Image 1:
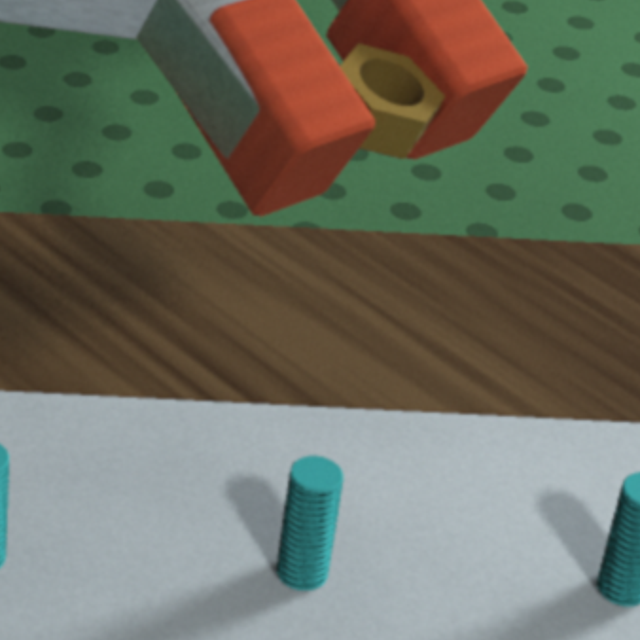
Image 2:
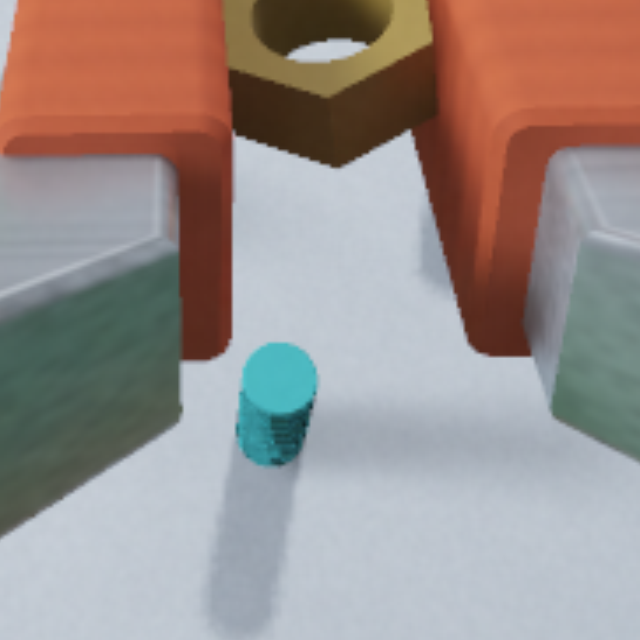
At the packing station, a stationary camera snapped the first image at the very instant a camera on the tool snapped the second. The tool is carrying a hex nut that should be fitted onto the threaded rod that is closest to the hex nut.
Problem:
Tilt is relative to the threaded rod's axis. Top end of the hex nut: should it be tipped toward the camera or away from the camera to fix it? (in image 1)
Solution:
away
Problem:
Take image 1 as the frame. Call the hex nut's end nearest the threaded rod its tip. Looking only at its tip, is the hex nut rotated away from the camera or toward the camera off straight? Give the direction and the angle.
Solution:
Away from the camera, 4°
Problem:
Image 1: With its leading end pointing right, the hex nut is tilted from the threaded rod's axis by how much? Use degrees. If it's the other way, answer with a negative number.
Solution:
-17
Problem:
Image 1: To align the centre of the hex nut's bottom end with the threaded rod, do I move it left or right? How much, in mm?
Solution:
0.0 mm
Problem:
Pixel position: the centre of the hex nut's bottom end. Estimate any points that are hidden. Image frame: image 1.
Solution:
(369, 121)
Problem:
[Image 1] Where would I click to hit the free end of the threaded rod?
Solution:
(317, 472)
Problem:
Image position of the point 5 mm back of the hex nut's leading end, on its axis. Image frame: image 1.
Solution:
(391, 83)
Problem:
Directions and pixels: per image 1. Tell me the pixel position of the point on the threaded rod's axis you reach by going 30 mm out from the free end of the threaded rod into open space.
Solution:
(350, 247)
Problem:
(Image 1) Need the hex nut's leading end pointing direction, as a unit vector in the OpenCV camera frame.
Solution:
[-0.33, 0.71, 0.63]
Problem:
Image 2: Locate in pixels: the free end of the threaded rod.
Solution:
(280, 377)
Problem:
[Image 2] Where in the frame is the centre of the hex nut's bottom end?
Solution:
(332, 87)
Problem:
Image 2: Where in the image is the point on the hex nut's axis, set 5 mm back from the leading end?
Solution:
(321, 12)
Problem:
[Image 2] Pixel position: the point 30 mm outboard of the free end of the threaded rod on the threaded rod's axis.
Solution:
(309, 213)
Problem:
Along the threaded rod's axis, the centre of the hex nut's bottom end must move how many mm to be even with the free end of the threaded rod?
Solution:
44.8 mm
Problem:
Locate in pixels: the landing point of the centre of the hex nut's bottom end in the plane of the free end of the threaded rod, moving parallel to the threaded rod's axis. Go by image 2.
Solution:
(280, 377)
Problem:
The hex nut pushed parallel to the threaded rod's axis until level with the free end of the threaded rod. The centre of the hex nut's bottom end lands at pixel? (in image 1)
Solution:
(316, 472)
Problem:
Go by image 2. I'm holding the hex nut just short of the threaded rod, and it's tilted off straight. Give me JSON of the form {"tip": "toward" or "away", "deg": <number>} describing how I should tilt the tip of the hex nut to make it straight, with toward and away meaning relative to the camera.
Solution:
{"tip": "away", "deg": 13}
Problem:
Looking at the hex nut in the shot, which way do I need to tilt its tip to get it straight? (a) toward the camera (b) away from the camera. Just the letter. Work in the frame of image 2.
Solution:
b
